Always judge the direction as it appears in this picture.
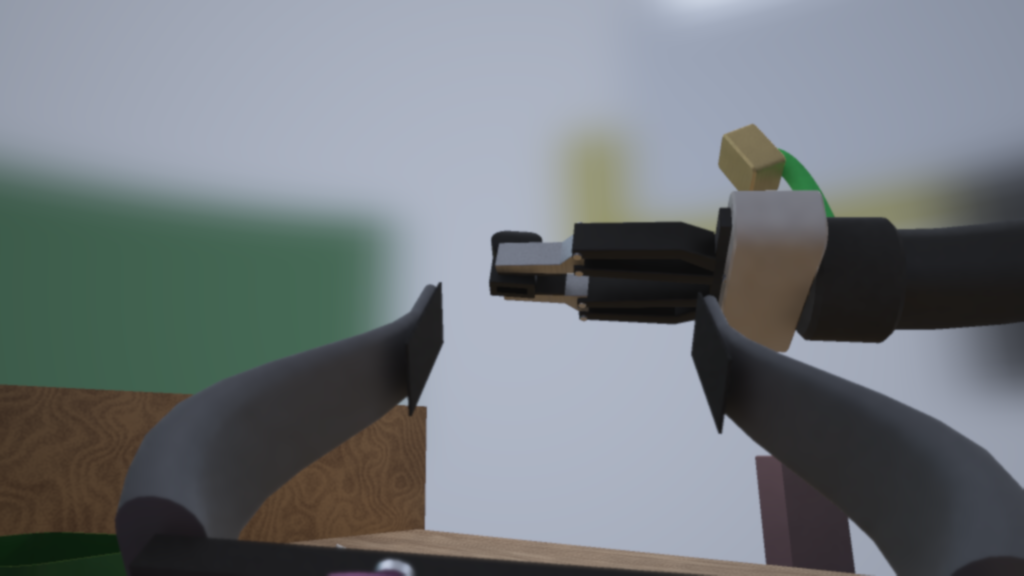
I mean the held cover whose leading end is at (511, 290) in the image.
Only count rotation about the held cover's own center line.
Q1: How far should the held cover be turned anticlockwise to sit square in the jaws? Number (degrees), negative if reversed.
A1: +6.2
